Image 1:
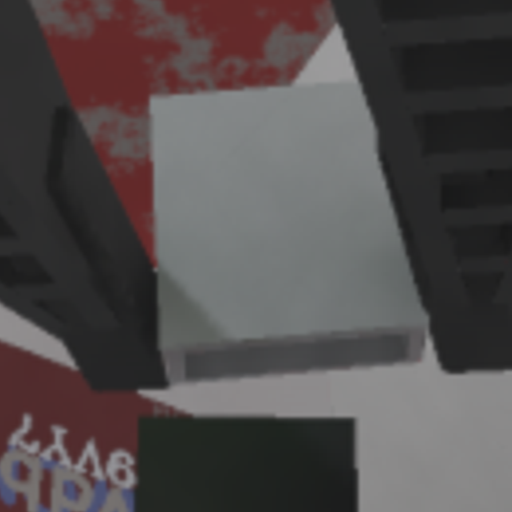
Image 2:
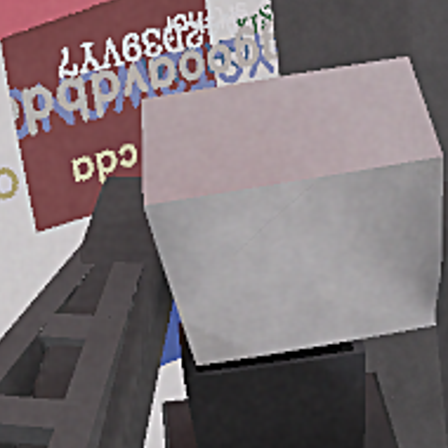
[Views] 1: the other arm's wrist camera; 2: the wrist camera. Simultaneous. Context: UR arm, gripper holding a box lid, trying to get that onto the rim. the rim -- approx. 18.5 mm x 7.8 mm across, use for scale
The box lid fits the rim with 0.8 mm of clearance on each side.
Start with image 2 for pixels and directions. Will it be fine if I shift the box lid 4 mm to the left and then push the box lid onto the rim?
No. Swing the box lid's rear end 4 degrees to the right and 8 degrees away from the viewer, pivoting on its leading end. Turn it 2 degrees anticlockwise, as seen from its rear end. Then make that move, and push it straight on.
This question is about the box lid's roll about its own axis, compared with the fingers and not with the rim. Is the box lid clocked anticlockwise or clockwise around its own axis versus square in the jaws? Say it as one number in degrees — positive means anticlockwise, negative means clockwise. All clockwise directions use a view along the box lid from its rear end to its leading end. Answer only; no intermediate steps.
10
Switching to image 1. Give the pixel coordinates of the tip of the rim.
(247, 432)
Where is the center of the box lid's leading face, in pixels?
(296, 357)
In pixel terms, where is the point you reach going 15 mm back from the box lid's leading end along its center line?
(282, 191)
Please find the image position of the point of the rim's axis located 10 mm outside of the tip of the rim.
(249, 320)
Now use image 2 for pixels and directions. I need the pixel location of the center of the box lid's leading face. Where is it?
(309, 295)
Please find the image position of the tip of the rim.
(269, 337)
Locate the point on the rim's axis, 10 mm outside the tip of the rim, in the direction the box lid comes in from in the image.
(263, 267)
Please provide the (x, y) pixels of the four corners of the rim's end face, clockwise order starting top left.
(177, 322), (350, 298), (366, 352), (183, 378)
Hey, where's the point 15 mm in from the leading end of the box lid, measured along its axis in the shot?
(293, 191)
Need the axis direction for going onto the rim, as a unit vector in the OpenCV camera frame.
[0.00, 0.82, 0.57]
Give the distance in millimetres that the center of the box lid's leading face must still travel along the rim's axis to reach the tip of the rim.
6 mm
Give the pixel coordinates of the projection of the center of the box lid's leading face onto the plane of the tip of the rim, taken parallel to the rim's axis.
(311, 338)
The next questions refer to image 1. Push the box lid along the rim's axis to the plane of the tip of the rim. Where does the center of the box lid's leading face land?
(296, 428)
